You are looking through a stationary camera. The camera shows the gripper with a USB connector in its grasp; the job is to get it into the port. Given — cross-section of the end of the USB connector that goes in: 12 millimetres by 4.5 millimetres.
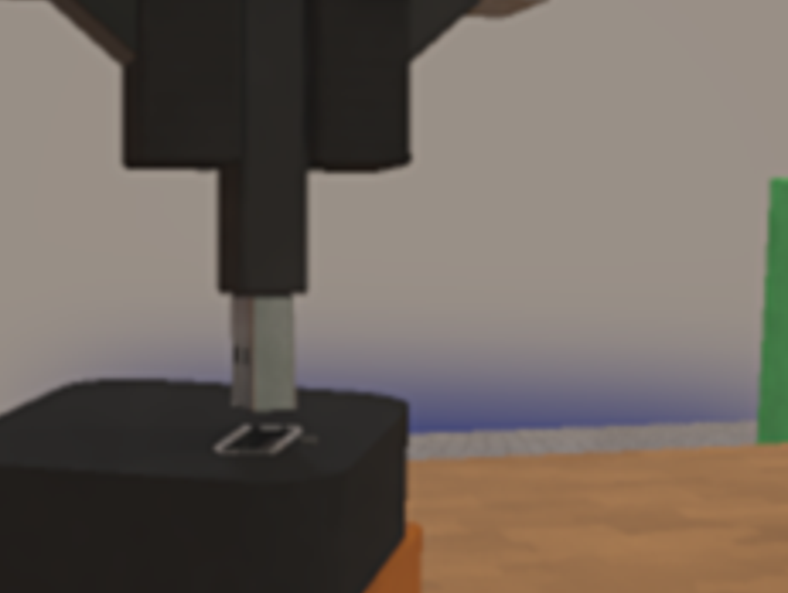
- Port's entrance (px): [259, 439]
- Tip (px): [262, 408]
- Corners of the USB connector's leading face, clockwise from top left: [230, 405], [271, 404], [295, 411], [252, 412]
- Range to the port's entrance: 20.1 cm
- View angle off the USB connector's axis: 86°
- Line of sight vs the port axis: 78°
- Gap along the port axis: 3.1 mm
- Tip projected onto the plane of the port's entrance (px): [261, 437]
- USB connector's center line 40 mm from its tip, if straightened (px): [271, 28]
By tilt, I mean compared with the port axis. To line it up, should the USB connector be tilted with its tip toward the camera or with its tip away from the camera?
Tilt it 7° with its tip away from the camera.
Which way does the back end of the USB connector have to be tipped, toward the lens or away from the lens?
Toward the lens
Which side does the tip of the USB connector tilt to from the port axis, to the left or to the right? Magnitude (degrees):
Right, 1°
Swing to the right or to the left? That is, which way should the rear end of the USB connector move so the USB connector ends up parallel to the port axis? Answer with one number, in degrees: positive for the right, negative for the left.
1
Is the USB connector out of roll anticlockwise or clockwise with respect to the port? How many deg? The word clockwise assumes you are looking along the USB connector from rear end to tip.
Anticlockwise, 26°
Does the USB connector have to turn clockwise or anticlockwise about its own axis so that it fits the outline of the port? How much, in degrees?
Clockwise, 26°
